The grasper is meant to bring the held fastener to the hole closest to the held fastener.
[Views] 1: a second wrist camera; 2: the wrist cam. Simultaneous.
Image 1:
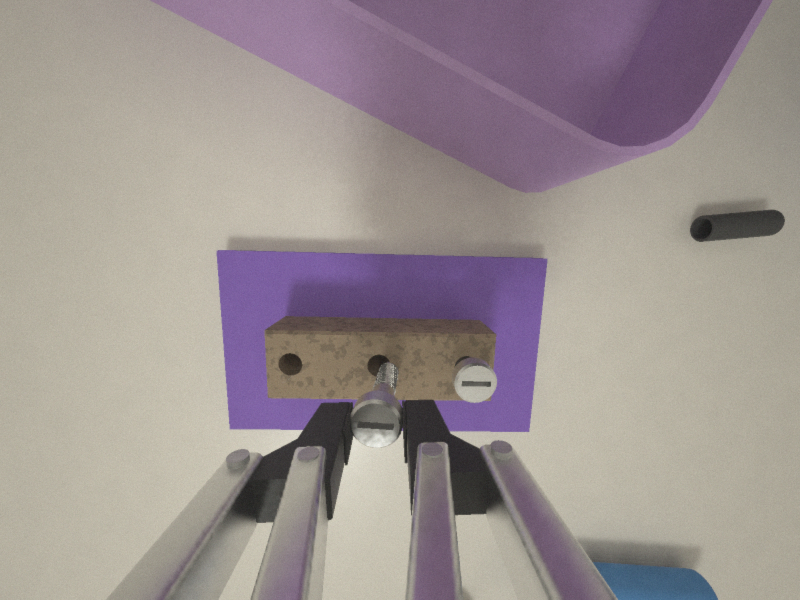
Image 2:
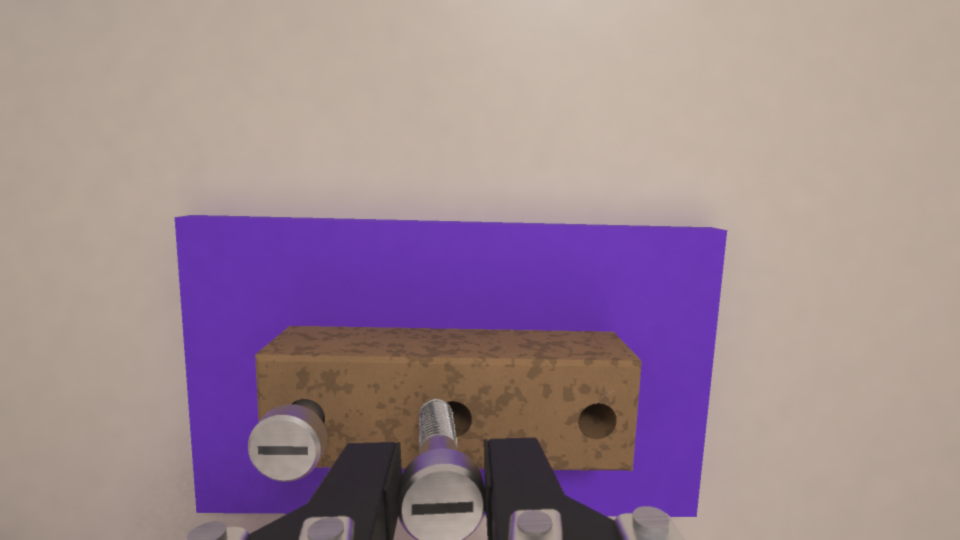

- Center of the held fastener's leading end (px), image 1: (388, 371)
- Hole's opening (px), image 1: (378, 365)
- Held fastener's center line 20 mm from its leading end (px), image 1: (382, 395)
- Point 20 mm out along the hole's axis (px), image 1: (376, 388)
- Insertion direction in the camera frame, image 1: [-0.02, -0.17, 0.98]
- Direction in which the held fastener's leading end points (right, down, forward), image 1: [0.07, -0.19, 0.98]
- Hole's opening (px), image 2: (452, 419)
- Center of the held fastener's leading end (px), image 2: (435, 414)
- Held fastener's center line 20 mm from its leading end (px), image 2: (438, 456)
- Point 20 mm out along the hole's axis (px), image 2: (449, 464)
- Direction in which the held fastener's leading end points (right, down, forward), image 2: [-0.11, -0.16, 0.98]
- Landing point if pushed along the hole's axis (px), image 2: (436, 412)
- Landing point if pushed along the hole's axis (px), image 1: (388, 370)

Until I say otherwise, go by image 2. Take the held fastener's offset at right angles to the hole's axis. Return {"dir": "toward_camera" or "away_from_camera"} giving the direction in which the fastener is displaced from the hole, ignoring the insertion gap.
{"dir": "toward_camera"}

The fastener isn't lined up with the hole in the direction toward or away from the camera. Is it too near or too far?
Too near

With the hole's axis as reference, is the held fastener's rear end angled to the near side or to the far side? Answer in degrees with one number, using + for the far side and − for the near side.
-1
